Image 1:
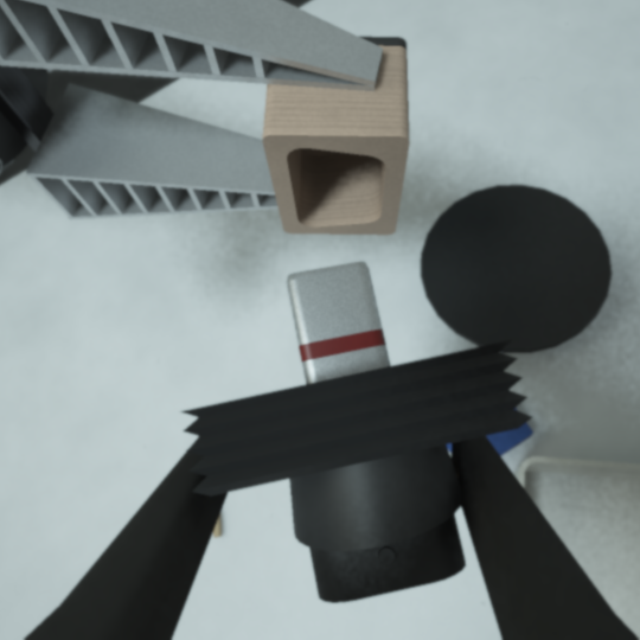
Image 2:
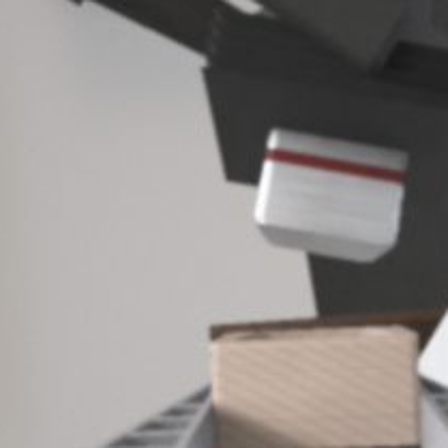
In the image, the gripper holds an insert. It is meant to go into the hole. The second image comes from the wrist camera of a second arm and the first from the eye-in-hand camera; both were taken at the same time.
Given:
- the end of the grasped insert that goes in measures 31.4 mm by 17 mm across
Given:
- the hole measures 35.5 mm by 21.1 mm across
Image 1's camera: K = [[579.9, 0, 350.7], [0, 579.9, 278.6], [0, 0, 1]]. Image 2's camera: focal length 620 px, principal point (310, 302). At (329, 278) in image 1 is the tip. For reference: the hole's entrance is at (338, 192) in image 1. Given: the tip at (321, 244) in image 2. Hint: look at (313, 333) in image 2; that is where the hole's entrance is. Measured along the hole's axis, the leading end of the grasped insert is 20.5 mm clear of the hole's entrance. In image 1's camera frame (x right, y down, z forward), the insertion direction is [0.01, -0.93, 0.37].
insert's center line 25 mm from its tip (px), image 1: (353, 389)
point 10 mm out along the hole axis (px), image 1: (337, 231)
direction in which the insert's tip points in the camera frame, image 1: [-0.21, -0.96, 0.17]
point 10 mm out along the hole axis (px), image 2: (312, 290)
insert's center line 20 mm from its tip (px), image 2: (335, 164)
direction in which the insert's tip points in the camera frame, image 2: [-0.17, 0.97, -0.20]
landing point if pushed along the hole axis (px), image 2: (325, 333)
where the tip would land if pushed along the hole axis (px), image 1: (332, 198)
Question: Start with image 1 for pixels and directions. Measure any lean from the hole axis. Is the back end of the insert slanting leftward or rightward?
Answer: It slants rightward.
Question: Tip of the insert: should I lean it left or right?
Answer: Right.
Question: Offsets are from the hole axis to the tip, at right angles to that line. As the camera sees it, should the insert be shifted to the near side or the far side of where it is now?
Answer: the near side
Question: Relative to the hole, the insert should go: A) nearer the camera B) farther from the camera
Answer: A
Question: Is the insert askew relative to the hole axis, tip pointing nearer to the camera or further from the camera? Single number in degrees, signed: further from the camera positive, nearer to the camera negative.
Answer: -12
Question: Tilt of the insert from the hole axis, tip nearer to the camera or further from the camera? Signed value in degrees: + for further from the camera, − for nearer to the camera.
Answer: -12
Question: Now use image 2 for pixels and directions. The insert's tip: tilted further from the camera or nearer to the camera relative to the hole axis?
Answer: nearer
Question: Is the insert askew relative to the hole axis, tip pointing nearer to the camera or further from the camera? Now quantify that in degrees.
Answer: 13° nearer
